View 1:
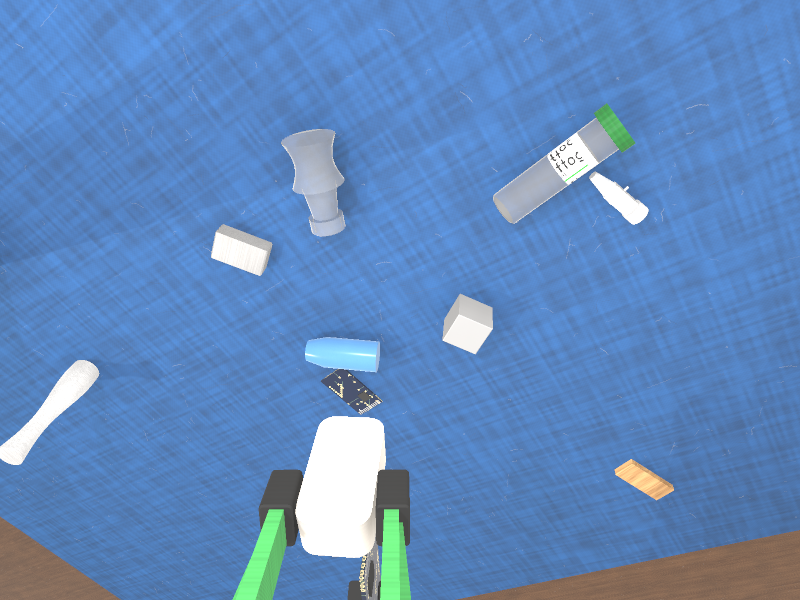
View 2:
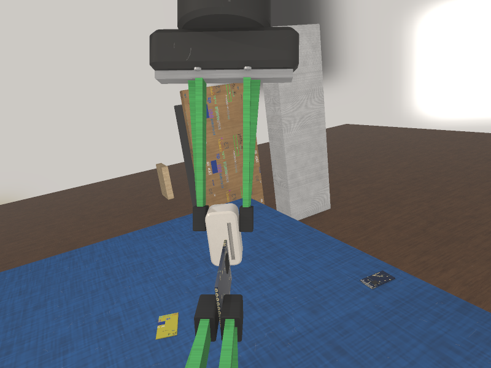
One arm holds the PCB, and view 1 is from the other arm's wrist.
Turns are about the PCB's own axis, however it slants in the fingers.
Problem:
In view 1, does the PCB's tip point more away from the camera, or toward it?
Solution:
Toward
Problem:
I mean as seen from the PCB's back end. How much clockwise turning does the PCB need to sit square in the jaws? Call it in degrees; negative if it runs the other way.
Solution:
4
